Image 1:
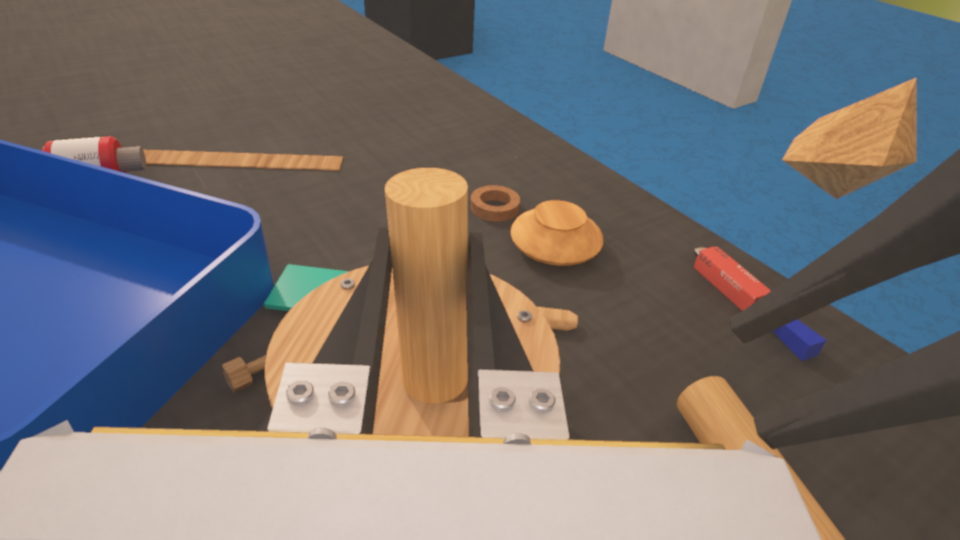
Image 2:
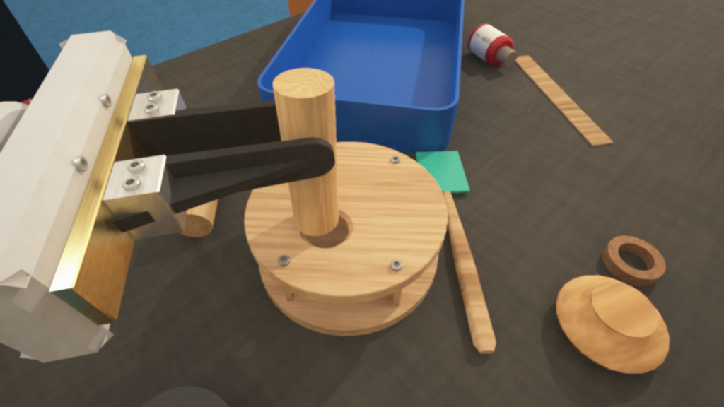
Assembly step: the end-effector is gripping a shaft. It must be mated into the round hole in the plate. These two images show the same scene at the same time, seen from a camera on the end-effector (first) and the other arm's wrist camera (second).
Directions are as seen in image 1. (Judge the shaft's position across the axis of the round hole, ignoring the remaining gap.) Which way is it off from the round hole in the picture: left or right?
Left
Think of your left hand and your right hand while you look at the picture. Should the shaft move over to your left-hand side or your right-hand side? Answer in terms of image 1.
It should move over to the right-hand side.
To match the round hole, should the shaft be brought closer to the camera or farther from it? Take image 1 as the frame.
Farther
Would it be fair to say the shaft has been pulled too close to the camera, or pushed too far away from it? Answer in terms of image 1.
pulled
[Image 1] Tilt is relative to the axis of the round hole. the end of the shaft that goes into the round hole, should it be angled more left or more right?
left
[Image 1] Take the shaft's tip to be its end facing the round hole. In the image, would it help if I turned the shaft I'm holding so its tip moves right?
No
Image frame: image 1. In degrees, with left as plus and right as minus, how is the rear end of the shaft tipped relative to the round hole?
+2°
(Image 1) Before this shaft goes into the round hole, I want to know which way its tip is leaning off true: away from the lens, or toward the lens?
Toward the lens
